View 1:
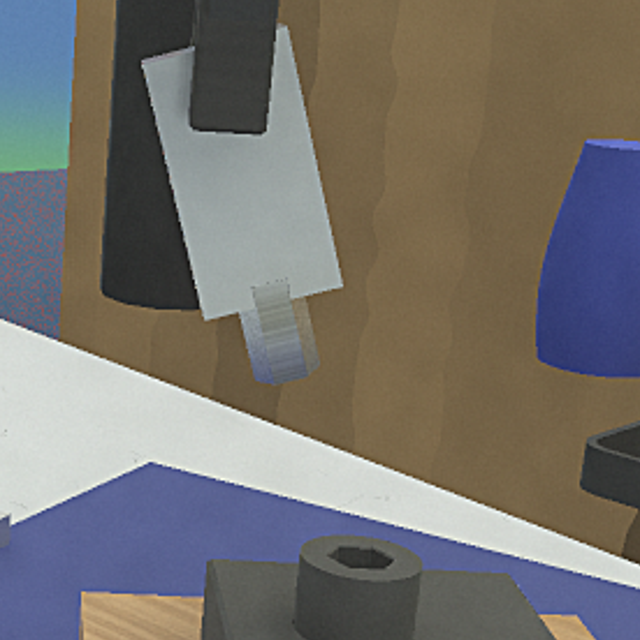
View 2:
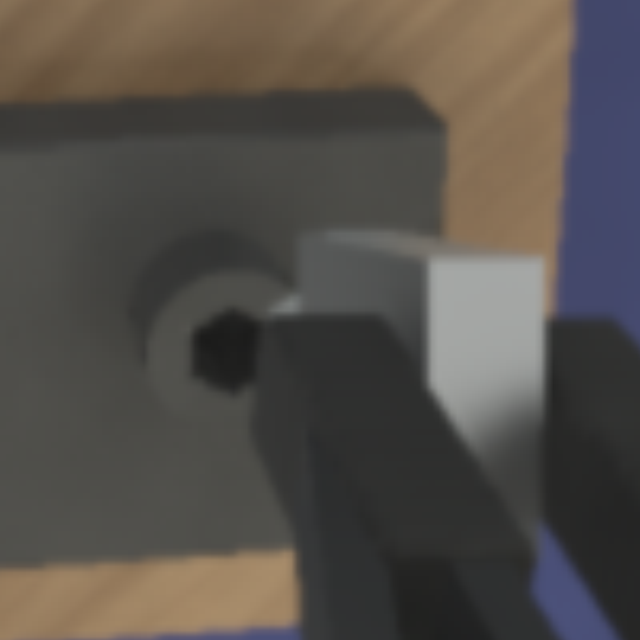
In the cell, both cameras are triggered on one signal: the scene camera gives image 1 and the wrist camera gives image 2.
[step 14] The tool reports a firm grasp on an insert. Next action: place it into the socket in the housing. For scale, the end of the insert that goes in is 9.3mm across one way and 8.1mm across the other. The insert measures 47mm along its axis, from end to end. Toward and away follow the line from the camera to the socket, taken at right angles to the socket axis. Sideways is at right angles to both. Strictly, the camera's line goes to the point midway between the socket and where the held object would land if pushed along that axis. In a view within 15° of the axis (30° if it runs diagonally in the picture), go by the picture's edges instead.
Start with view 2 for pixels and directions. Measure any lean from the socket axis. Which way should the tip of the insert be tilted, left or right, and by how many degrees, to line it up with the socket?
Right, 8 degrees

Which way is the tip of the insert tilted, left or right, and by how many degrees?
Left, 8 degrees

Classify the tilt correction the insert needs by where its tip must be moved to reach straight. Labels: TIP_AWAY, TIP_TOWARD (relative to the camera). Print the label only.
TIP_TOWARD

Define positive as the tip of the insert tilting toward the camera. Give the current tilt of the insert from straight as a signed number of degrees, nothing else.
-16

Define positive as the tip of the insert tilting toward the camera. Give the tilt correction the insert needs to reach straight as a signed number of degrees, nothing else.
16

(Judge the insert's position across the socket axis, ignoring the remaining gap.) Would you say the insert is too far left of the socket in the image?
No

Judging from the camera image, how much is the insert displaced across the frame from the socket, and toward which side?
7 mm toward the right

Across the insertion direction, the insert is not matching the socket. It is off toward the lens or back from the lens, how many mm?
Toward the lens, 11 mm.

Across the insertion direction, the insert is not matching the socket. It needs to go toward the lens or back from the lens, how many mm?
Back from the lens, 11 mm.

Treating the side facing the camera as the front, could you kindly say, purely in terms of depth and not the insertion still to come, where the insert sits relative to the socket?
In front of it
